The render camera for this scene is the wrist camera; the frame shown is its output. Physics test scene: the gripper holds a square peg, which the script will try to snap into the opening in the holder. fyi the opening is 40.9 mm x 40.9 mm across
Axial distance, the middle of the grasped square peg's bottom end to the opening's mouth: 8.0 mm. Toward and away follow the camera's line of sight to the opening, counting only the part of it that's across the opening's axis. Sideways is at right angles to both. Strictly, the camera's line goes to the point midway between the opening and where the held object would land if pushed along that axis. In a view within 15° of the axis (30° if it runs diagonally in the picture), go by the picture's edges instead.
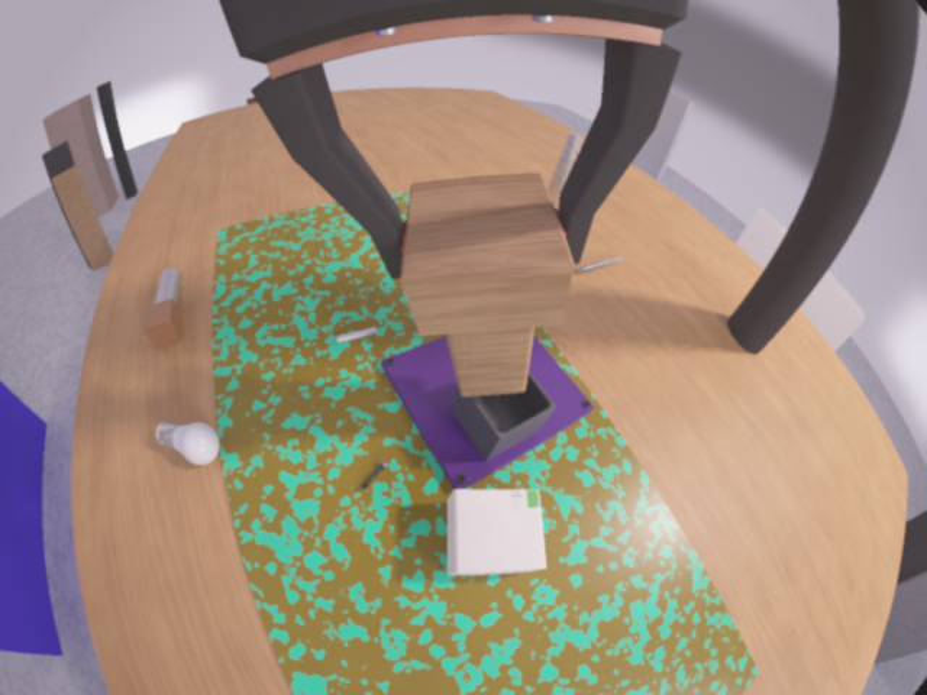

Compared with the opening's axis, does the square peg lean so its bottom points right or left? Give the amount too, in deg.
Right, 10°

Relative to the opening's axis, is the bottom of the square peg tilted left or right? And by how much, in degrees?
Right, 10°

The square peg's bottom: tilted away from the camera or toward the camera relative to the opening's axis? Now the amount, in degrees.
Away, 13°

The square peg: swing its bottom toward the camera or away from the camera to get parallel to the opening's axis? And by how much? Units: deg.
Toward, 13°

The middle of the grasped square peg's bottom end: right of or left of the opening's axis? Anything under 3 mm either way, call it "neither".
Left

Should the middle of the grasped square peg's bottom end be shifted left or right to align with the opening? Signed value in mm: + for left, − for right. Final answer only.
-16.9

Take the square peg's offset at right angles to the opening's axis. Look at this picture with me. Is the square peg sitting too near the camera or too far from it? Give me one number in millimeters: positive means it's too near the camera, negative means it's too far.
-7.8 mm

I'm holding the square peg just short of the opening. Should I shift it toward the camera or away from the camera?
I should shift it toward the camera.

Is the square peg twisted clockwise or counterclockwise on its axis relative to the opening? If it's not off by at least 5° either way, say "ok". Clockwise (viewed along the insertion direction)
Clockwise

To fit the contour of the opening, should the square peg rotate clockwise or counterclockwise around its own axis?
Counterclockwise

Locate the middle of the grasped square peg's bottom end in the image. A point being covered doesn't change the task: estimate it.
(490, 366)

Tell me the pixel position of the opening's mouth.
(508, 393)

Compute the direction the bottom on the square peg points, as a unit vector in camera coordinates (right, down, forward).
[0.11, 0.52, 0.85]

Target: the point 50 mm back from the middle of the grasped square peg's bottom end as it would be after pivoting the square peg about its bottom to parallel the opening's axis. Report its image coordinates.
(511, 309)

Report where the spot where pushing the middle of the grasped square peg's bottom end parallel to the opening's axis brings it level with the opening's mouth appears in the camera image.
(488, 373)

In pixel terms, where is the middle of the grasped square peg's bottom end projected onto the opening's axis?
(512, 386)
